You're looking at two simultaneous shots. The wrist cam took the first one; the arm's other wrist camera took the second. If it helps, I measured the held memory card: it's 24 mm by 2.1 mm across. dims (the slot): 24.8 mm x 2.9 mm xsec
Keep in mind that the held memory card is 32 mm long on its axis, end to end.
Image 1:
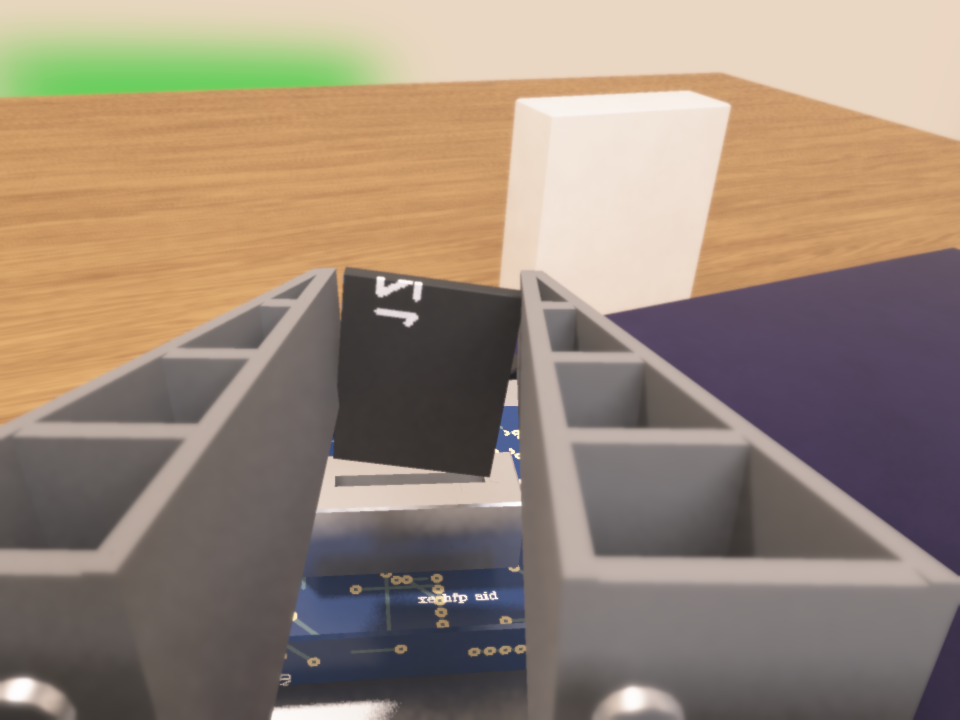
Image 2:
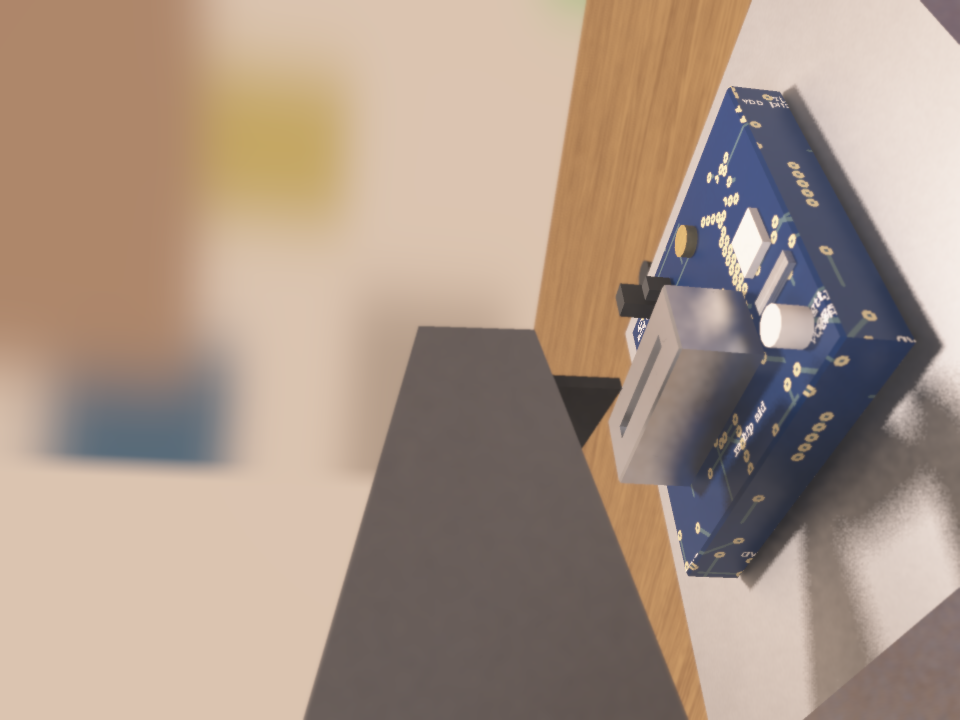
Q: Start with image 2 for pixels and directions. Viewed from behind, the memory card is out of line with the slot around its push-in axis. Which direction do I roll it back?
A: Counterclockwise
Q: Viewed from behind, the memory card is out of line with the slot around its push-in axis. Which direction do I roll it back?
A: Counterclockwise
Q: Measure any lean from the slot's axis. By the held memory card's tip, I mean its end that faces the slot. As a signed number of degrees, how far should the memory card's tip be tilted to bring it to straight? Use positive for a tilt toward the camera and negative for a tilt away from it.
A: +6°
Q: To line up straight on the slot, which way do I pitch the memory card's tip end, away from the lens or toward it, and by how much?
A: Toward the lens, 6°
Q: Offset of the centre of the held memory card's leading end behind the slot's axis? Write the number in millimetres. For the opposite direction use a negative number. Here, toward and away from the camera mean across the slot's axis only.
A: -4
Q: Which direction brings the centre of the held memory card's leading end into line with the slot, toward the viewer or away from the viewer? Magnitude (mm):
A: 4 mm away
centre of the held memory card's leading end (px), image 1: (412, 464)
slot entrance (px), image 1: (410, 479)
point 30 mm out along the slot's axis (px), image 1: (416, 317)
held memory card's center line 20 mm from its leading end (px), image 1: (426, 356)
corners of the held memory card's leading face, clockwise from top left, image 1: (335, 450), (490, 469), (489, 478), (332, 459)
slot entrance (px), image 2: (639, 389)
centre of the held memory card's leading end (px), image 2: (596, 421)
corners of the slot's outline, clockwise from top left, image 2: (658, 334), (661, 346), (621, 438), (619, 426)
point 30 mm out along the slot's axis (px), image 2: (469, 378)
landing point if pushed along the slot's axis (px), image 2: (645, 424)
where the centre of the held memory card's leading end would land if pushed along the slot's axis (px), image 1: (410, 507)
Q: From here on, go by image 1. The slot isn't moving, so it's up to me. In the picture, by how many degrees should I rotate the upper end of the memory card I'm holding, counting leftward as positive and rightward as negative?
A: 4°
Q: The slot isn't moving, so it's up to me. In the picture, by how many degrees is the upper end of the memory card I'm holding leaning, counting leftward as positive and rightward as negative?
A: -4°
